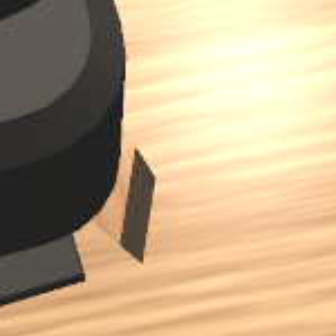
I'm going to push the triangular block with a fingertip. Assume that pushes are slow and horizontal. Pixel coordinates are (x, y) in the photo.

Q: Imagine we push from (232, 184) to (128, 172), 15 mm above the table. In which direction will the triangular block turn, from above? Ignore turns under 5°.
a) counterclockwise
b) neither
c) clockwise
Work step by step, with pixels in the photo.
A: In the photo, it goes mostly left.
The center of mass is at (113, 204). Projected to the push's height, it's at (117, 208).
The push's line passes above the center of mass.
Pushing left, above the center of mass, turns it counterclockwise.
Answer: a
